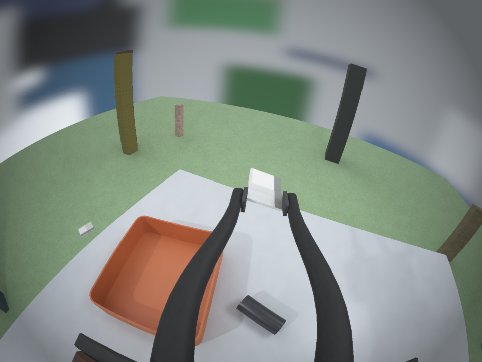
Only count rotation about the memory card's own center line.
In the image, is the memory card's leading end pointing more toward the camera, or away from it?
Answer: Away

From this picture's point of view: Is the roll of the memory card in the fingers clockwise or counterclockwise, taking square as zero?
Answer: Clockwise
